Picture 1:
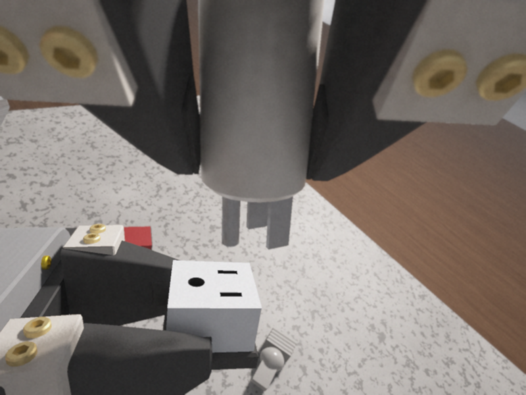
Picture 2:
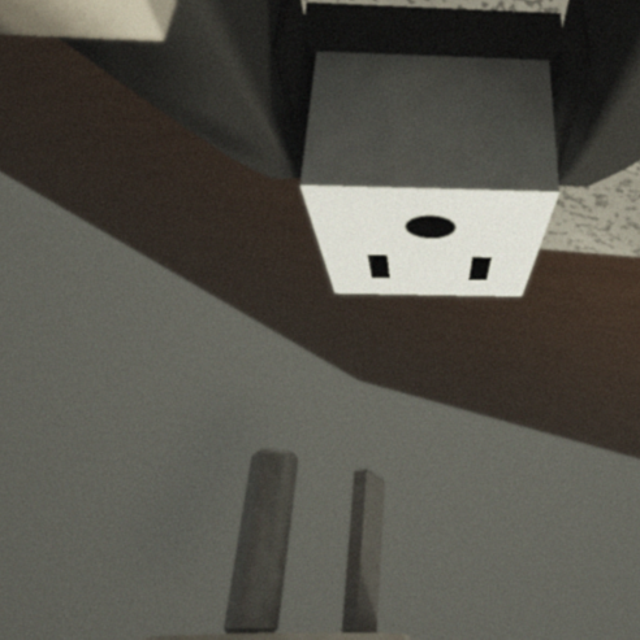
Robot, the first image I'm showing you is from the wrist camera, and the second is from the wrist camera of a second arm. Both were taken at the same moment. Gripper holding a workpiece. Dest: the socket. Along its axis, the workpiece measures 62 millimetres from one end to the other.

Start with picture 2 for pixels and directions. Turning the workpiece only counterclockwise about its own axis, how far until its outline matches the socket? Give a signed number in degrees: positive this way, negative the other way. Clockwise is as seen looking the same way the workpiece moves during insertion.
-16

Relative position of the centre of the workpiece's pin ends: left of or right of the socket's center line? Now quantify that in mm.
13.2 mm left

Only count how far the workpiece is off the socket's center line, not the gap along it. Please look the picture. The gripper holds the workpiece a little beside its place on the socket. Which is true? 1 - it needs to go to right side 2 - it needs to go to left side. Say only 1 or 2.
1

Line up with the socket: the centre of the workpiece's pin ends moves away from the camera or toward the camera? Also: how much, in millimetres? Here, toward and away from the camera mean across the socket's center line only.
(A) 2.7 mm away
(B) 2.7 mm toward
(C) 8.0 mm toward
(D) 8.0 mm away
C

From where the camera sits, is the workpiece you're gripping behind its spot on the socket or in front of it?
Behind

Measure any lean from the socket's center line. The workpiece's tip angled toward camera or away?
away

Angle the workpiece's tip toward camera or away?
toward
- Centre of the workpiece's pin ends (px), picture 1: (250, 240)
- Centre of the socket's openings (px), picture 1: (214, 282)
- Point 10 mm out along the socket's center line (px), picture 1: (217, 256)
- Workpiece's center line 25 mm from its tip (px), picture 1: (254, 151)
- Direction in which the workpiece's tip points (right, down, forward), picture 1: [-0.05, 0.93, 0.35]
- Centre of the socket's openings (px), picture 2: (430, 250)
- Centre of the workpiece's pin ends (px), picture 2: (300, 466)
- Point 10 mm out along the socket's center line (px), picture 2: (428, 330)
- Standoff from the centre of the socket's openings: 23.9 mm
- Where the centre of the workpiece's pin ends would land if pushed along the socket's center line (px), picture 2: (320, 271)
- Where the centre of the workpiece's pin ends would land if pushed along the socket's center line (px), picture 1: (238, 310)

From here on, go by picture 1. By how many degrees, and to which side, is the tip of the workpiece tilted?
6° to the right

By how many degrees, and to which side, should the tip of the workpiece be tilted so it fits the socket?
6° to the left
